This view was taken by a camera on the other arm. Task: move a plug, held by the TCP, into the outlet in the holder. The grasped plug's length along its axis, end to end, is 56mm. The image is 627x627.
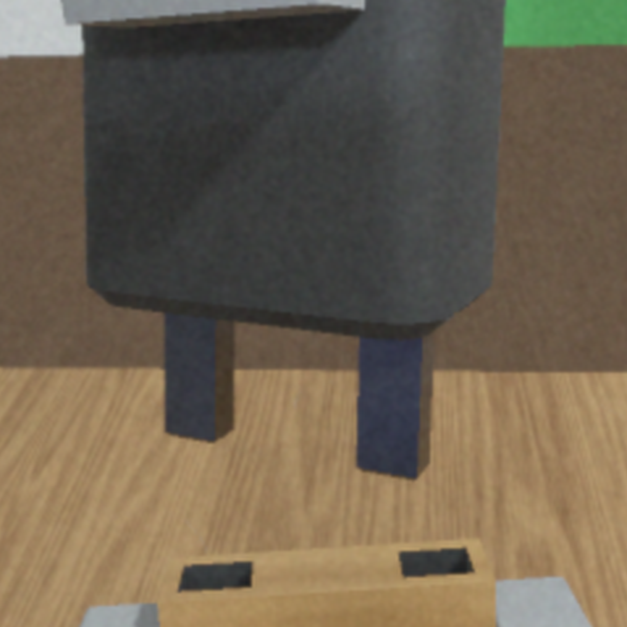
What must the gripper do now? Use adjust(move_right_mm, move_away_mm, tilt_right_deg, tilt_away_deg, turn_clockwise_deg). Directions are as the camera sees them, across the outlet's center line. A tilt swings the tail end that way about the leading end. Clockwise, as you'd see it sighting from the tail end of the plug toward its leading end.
adjust(2.9, -4.6, -4, -2, -25)

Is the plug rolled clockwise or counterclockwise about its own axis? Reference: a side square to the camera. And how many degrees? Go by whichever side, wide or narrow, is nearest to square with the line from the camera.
Clockwise, 25 degrees
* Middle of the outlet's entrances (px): (326, 569)
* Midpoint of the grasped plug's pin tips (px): (291, 452)
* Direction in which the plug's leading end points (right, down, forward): [-0.02, 0.99, 0.14]
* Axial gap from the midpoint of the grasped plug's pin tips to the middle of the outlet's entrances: 11 mm
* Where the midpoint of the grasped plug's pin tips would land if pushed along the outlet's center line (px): (297, 547)
